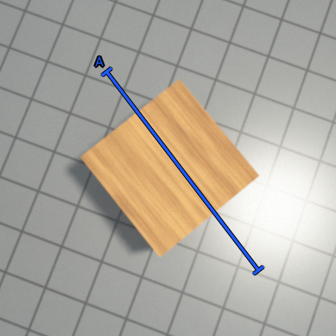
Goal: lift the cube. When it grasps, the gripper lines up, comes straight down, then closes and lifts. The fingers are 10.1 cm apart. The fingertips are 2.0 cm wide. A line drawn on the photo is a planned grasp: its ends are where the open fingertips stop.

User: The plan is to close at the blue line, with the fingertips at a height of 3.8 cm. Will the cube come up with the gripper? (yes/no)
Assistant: yes
